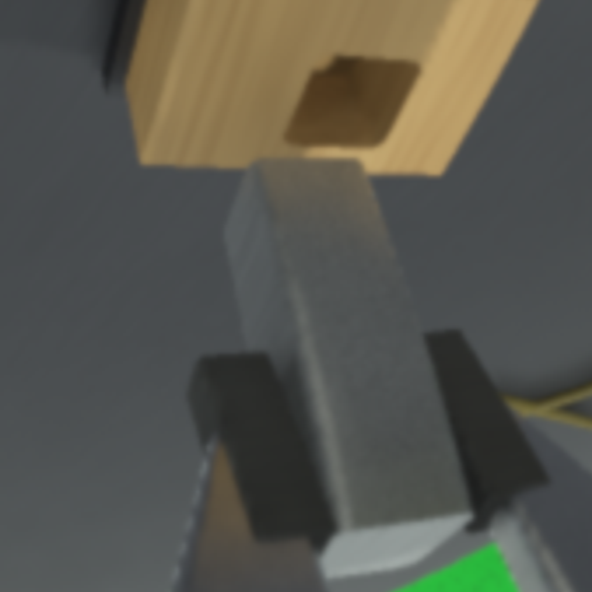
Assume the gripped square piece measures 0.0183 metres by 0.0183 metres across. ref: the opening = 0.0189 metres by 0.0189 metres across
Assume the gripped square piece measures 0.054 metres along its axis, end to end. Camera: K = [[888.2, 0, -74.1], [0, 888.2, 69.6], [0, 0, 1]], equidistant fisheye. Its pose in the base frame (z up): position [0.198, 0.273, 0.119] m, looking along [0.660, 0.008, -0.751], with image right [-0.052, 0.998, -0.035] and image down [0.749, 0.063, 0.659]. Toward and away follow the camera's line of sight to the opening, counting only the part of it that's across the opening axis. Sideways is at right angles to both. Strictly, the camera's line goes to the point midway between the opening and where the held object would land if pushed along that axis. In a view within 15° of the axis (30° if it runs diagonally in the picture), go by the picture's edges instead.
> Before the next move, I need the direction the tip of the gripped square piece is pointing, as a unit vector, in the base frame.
[0.00, 0.01, -1.00]
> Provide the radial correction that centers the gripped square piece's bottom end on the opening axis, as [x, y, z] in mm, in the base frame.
[-9.2, 10.3, 0.0]
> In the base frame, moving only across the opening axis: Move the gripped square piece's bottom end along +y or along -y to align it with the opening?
+y
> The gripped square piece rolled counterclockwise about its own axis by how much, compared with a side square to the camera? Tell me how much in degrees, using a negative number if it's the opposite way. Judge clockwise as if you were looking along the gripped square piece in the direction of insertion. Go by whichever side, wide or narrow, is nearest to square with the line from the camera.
-28
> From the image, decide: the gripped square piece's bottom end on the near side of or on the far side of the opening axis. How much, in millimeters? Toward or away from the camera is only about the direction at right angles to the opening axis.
far side, 1.6 mm
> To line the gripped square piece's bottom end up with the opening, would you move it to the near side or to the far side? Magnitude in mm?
near side, 1.6 mm
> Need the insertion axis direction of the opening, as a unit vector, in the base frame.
[0.00, 0.00, -1.00]
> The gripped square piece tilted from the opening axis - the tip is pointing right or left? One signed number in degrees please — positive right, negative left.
1
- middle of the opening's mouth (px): (352, 104)
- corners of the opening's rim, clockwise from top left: (318, 53), (426, 61), (381, 149), (279, 145)
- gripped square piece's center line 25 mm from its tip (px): (332, 344)
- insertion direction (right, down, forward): [0.04, -0.66, 0.75]
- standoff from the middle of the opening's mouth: 11.5 mm
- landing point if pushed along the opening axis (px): (274, 144)
